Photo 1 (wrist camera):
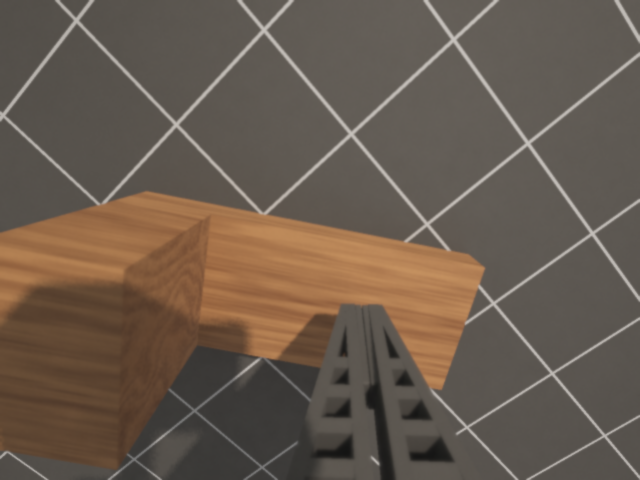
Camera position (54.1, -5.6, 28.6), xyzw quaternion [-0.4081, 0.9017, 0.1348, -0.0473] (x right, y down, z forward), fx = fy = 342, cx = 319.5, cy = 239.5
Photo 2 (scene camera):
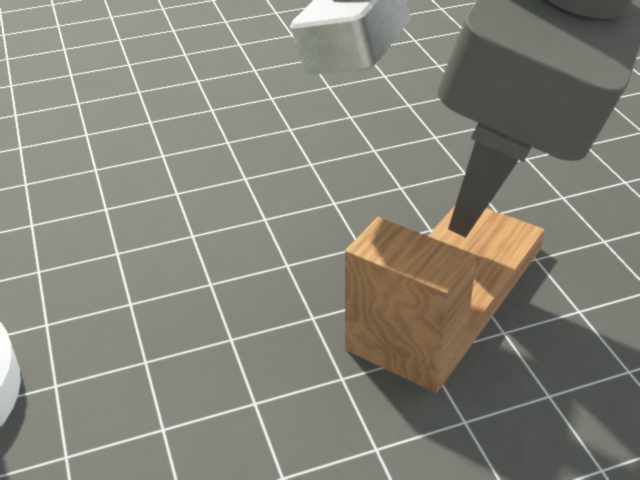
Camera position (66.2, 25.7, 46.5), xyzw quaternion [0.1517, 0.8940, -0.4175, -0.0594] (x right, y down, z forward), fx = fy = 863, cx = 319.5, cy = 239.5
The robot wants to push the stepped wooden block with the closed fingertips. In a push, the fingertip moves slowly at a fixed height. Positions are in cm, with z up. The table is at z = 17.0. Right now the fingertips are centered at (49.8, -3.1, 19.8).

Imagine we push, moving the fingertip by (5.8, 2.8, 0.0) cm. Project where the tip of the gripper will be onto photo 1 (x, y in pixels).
(143, 232)

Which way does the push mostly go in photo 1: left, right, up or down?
left

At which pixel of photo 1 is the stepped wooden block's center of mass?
(229, 299)

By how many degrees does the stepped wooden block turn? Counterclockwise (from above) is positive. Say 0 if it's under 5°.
7

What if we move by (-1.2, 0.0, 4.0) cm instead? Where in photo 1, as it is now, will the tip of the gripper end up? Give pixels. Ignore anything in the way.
(422, 470)

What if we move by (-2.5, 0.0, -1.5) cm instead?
(402, 343)

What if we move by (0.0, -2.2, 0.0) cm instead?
(421, 270)

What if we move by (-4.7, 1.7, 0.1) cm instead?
(413, 448)
